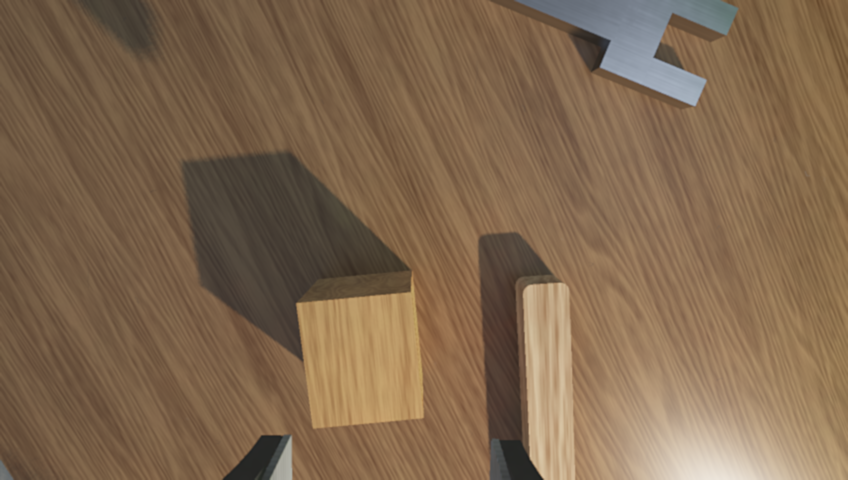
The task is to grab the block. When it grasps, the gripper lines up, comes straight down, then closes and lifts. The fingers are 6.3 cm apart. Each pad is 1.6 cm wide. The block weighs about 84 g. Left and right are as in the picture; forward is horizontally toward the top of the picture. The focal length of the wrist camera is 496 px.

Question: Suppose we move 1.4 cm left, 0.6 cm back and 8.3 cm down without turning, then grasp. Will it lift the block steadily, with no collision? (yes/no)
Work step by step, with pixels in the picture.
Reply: Open fingertips: (307, 371) and (437, 374)
Their height above the table: 2.8 cm
Way in: clear.
The fingers overlap it by 2.0 cm from their tips.
Width at the pads: 5.1 cm
Once gripped, the pads press on it about 5° from head-on.
Weight: about 84 g
Center of mass: (366, 343), 1.4 cm horizontally from the middle of where it's gripped
The pads can hold that.
Answer: yes

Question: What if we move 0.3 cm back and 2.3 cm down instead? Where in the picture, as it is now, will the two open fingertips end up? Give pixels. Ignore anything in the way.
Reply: (308, 428) and (480, 431)

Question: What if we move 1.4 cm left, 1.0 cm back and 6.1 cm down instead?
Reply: (295, 399) and (438, 402)

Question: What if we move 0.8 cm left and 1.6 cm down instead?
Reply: (280, 430) and (460, 434)

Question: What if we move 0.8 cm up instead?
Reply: (284, 472) and (494, 476)

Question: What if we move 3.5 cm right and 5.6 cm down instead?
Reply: (406, 382) and (552, 385)

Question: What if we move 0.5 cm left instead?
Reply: (276, 456) and (474, 460)
